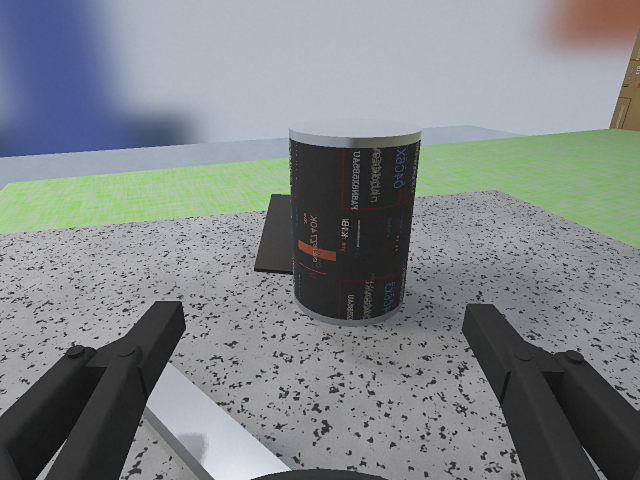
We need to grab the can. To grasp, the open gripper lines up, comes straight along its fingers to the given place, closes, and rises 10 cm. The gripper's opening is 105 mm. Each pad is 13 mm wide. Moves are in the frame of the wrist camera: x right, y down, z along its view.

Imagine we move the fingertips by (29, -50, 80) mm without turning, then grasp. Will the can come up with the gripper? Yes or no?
Yes

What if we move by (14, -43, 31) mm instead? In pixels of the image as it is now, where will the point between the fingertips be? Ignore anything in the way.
(353, 208)

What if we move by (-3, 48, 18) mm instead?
(315, 421)
